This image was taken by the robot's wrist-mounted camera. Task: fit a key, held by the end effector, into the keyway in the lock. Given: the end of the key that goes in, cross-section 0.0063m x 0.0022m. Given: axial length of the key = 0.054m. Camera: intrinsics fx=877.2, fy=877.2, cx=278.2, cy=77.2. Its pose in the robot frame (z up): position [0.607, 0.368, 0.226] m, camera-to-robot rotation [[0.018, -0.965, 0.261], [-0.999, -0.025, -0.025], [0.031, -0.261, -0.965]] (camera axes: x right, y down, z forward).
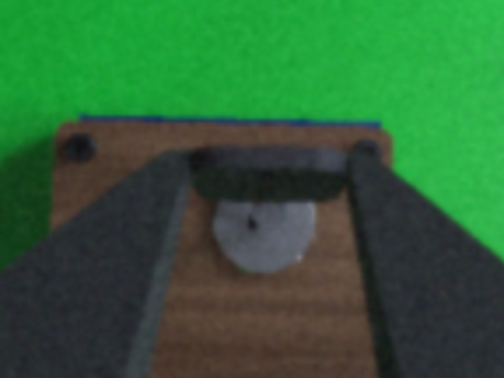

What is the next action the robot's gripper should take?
Tilt the key's back end 16° down in the image, pivoting on its tip. Shift the key 1 mm up in the image. Then slide it straight in.
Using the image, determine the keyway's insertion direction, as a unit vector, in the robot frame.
[0.19, 0.00, -0.98]
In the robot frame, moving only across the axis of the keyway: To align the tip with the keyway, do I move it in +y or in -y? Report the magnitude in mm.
0 mm
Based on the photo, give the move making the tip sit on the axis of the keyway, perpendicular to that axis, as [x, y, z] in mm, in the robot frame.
[1.1, 0.5, 0.2]
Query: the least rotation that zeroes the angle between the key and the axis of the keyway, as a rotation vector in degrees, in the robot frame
[1, -16, 0]
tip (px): [266, 228]
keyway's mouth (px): [264, 222]
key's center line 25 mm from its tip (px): [267, 201]
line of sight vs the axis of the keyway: 5°
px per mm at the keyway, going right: 5.1
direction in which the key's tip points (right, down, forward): [-0.02, 0.35, 0.94]
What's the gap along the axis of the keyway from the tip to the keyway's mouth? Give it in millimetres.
Can't tell exactly from nearly end-on: roughly 0 to 12 mm. A look from the side would settle it.
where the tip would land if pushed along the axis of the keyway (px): [266, 228]
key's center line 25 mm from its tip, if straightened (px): [269, 242]
